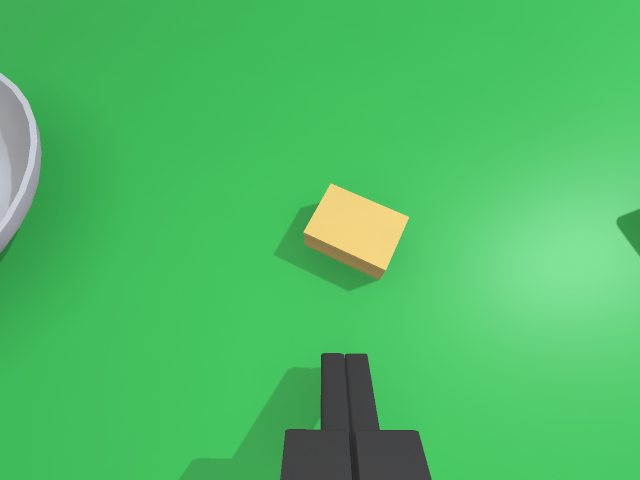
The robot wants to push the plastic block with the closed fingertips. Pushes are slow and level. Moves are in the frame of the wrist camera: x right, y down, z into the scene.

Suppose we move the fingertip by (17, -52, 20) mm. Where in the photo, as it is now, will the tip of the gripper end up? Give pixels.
(376, 237)

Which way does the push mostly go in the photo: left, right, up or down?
up

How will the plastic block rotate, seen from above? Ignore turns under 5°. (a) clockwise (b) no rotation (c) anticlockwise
c
